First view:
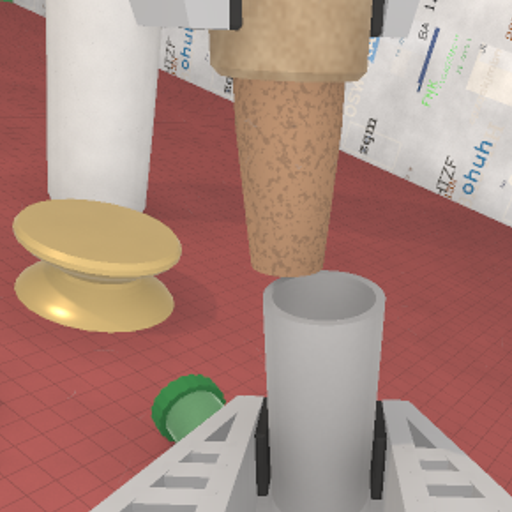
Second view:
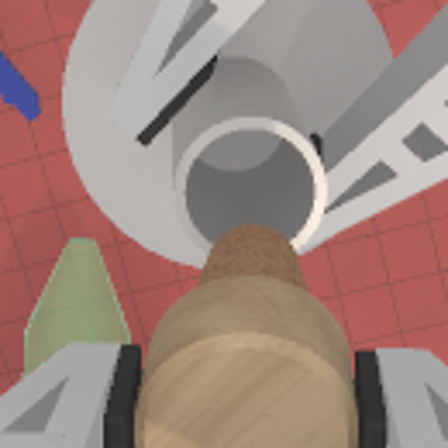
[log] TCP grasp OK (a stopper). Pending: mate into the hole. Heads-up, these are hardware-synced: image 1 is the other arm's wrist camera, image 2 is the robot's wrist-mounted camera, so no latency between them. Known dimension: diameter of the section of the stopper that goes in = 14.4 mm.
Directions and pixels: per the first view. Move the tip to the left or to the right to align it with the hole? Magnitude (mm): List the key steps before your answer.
Tip at (287, 265), hole at (324, 295)
Gap along the axis ≈ 1.9 mm
Pushed straight in, it lands at (287, 277)
Its miss has a component of 36.6 px to the left
Scale that way ≈ 6.67 px/mm
Offset = 36.6 / 6.67 = 5.5 mm
Final answer: Right, 5.5 mm

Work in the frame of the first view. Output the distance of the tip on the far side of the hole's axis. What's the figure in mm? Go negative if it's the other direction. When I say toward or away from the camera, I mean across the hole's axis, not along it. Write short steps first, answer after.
The first view: tip at (287, 265), hole at (324, 295)
The second view: tip at (252, 267), hole at (250, 193)
Let g be the gap along the axis, d the offset away from the first view's camera, and s the offset to the right in the first view
s ≈ -5.5 mm
In the first view it looks 4.4 mm out along the axis: 0.9 g + 0.44 d + 0.01 s = 4.4
In the second view it looks -1.6 mm across the axis (right is positive): -0.78 d - 0.62 s = -1.6
Solving: g = 1.8 mm, d = 6.4 mm
Final answer: 6.4

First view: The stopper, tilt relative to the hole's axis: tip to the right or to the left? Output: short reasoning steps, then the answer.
Tip at (287, 265)
30 mm back along its center line: (289, 29)
If it were straight, that would be at (282, 30)
The difference has a component of 6.4 px to the right
At about 8.11 px/mm, that's 6.4 / 8.11 = 0.8 mm
Its tail end leans asin(0.8 / 30) = 2° that way, so its tip points to the left
Final answer: Left

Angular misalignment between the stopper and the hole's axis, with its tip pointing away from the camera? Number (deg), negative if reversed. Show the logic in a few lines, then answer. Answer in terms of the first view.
Tip at (287, 265)
30 mm back along its center line: (289, 29)
If it were straight, that would be at (282, 30)
The difference has a component of 2.3 px further from the camera
At about 0.84 px/mm, that's 2.3 / 0.84 = 2.7 mm
Its tail end leans asin(2.7 / 30) = 5° that way, so its tip points nearer to the camera
Final answer: -5
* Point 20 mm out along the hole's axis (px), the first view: (327, 149)
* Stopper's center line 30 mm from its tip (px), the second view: (248, 389)
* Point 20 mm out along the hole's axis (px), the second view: (262, 249)
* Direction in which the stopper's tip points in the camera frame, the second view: [0.00, -0.47, 0.88]
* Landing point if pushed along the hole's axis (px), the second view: (251, 262)

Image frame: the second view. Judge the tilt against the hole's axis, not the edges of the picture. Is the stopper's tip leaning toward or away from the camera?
It's leaning toward the camera.
